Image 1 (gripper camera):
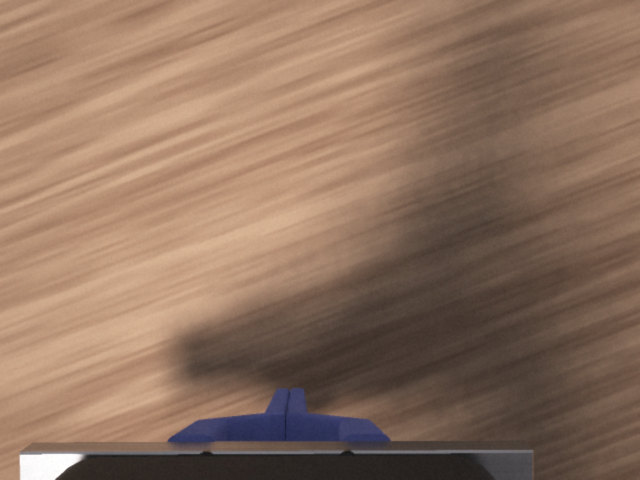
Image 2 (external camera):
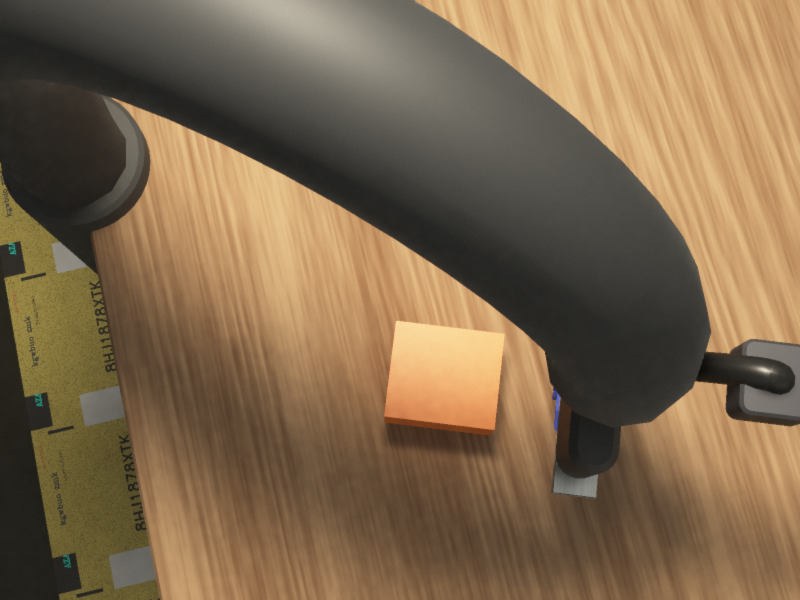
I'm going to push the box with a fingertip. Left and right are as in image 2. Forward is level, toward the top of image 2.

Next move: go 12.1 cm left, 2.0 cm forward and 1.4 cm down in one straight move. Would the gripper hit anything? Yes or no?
Yes
